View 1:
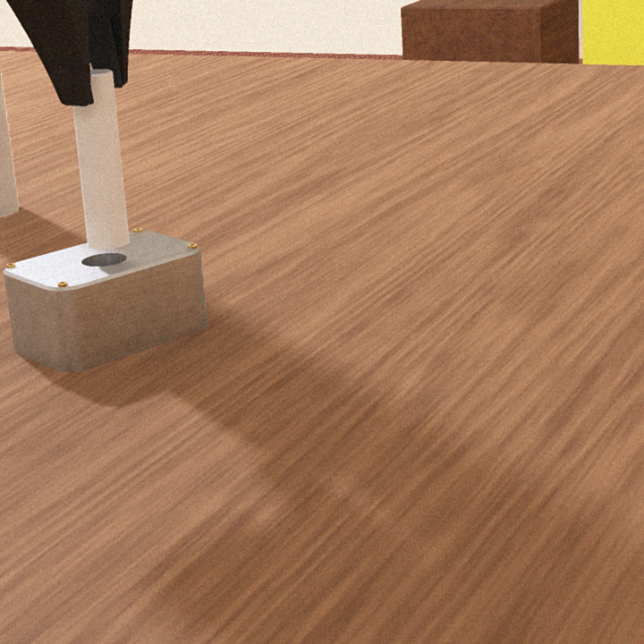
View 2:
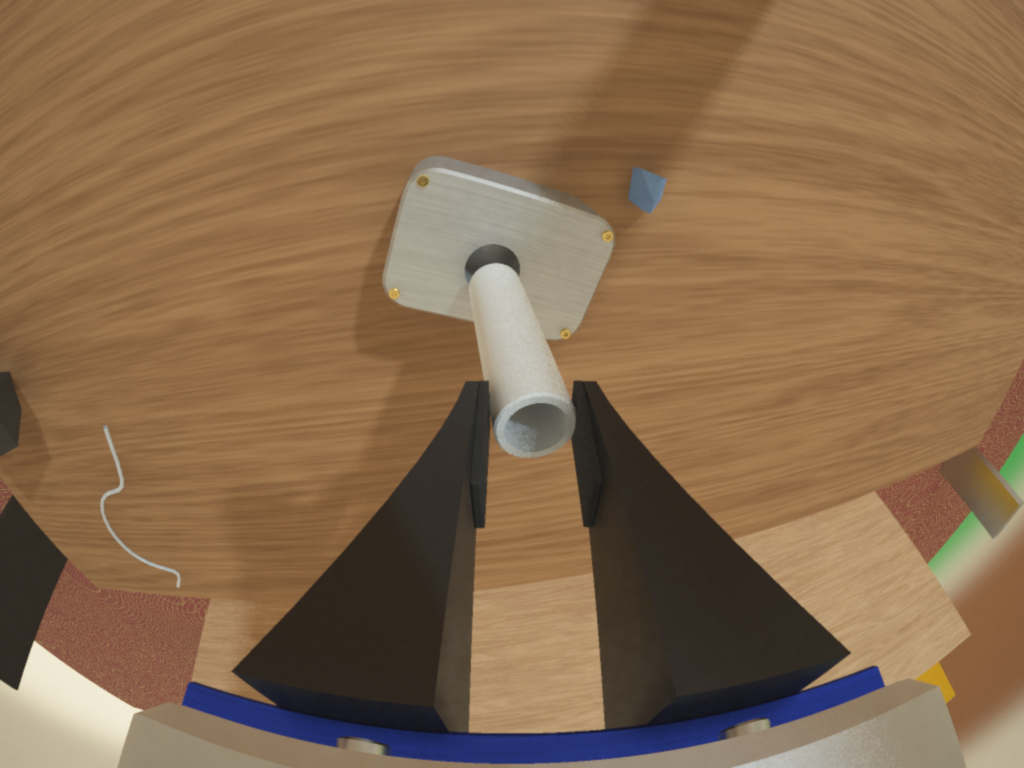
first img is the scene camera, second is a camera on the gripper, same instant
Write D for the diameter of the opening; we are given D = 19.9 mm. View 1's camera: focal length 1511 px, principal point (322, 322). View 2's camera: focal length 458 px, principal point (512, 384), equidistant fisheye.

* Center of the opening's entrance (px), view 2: (492, 270)
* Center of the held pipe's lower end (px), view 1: (108, 243)
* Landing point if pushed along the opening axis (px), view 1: (110, 260)
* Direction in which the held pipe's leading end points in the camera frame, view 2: [-0.15, -0.57, 0.81]
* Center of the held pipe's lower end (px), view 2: (494, 287)

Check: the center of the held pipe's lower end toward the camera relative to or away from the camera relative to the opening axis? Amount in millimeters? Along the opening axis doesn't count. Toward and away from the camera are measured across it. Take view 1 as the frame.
2.2 mm toward

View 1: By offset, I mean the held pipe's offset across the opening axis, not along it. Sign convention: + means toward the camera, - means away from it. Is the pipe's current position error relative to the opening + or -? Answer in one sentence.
The error is +.
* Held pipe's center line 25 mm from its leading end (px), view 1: (102, 186)
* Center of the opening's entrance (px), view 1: (104, 259)
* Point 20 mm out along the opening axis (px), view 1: (99, 215)

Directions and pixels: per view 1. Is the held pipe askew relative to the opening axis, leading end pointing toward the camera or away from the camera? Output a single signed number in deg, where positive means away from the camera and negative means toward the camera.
-1

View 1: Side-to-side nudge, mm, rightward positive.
-2.7 mm

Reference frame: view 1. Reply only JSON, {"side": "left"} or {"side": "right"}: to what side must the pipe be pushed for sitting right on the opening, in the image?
{"side": "left"}
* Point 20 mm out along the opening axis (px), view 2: (498, 292)
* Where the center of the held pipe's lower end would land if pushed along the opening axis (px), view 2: (492, 279)
